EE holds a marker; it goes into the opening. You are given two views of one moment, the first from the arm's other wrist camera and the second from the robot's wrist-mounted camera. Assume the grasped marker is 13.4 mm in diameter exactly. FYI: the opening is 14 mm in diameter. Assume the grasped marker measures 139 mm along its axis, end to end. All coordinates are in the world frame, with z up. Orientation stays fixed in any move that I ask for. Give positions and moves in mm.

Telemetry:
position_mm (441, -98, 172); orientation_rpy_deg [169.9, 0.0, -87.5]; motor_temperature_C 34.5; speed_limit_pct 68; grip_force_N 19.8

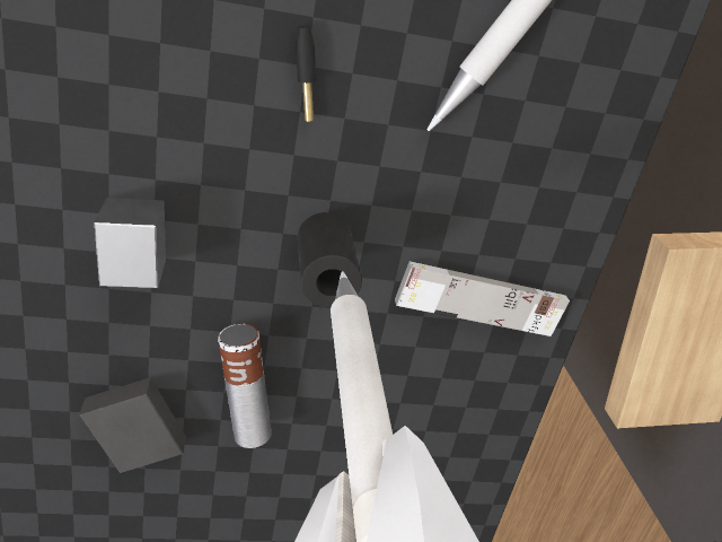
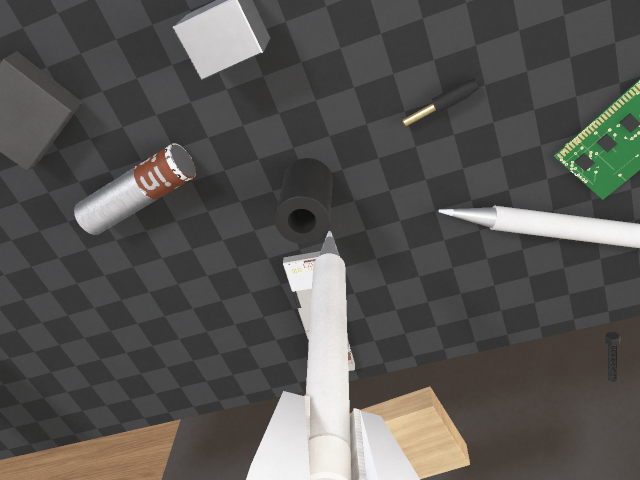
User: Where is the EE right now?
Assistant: (441, -98, 172)
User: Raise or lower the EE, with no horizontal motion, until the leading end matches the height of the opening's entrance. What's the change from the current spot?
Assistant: (0, 0, -17)
